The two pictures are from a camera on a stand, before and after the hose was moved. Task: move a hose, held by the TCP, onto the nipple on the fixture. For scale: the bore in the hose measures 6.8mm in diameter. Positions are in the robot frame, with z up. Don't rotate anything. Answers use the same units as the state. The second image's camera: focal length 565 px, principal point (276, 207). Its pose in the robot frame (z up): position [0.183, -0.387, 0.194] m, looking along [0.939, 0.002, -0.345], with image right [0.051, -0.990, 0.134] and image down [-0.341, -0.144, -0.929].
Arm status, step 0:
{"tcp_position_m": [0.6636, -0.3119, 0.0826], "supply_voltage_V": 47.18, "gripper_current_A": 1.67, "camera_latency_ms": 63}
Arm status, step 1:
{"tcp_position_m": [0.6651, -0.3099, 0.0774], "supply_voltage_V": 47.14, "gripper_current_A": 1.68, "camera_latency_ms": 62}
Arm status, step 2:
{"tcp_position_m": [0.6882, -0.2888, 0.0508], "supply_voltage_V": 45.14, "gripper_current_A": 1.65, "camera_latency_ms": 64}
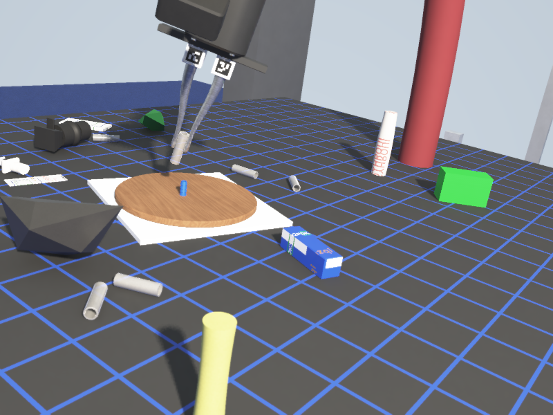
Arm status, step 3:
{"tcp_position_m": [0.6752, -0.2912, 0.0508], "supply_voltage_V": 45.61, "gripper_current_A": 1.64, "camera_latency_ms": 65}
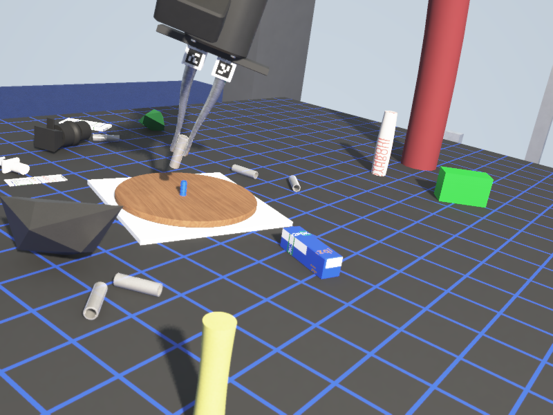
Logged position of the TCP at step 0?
[0.6636, -0.3119, 0.0826]
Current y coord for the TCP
-0.2912
